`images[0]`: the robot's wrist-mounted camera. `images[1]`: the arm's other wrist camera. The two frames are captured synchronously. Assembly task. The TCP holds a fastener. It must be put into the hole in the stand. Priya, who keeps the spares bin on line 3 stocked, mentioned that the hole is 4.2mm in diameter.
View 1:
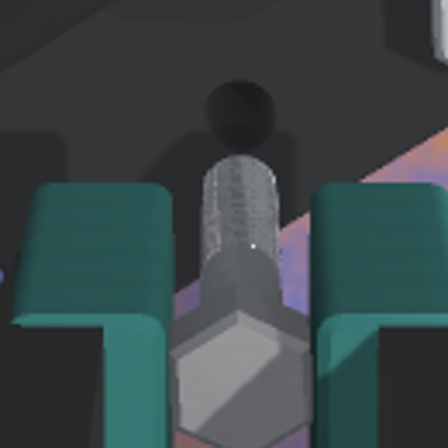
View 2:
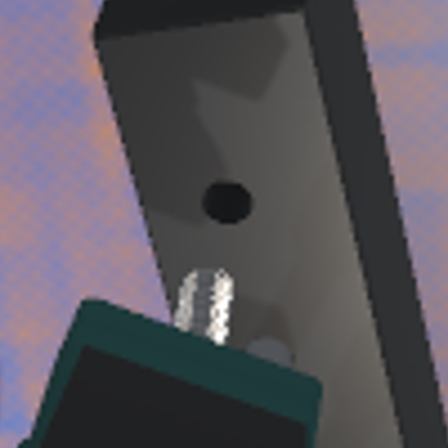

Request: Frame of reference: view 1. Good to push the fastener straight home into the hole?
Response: Yes. It's lined up and straight, so slide it straight in.
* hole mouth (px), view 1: (239, 115)
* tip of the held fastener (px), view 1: (240, 189)
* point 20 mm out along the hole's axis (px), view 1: (239, 256)
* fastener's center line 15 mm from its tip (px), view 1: (241, 301)
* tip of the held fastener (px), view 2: (208, 288)
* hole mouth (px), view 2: (227, 202)
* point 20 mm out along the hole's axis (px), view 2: (191, 365)
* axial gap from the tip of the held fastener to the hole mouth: 11.1 mm
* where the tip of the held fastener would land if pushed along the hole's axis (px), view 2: (226, 202)
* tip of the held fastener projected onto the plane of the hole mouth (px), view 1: (240, 116)
